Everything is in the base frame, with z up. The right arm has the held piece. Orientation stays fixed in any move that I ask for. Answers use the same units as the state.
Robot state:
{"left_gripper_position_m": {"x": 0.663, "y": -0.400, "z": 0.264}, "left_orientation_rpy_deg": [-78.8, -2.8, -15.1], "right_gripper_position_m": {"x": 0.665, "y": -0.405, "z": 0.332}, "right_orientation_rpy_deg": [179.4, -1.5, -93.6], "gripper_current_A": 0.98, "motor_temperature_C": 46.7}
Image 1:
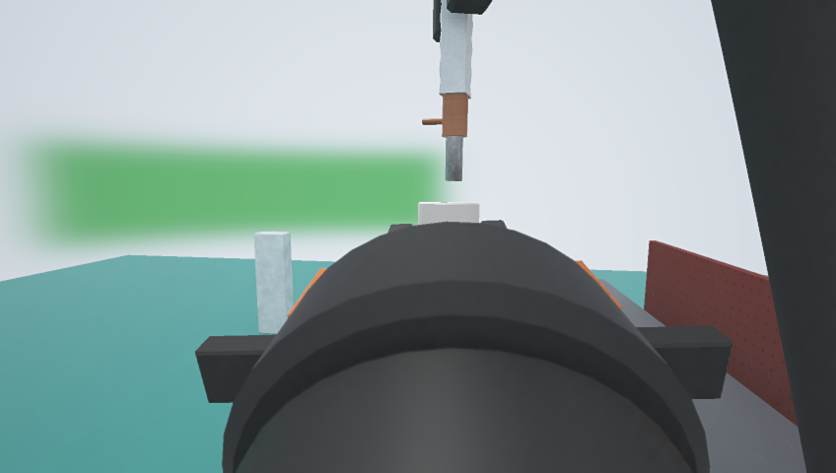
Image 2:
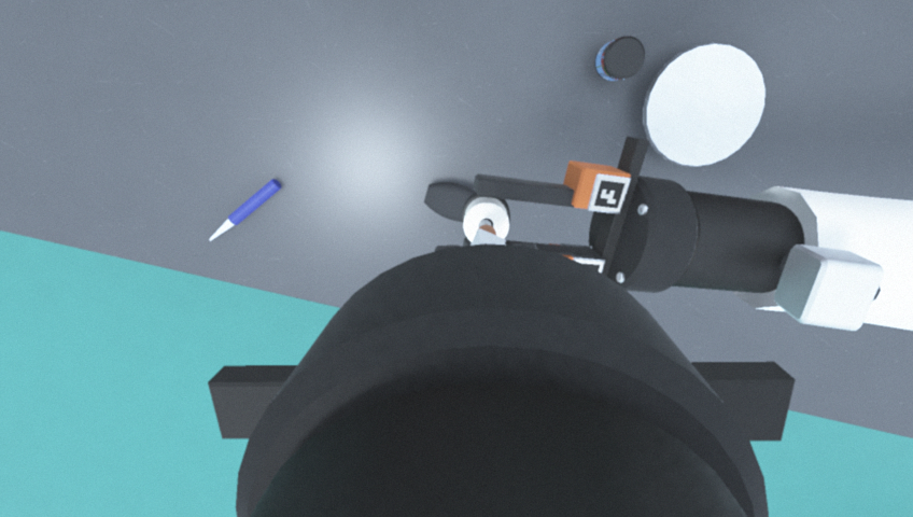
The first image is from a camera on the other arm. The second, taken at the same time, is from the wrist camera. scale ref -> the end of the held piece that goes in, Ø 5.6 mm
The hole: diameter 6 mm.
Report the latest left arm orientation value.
[-78.8, -2.8, -15.1]

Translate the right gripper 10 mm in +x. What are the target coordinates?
{"x": 0.675, "y": -0.405, "z": 0.332}
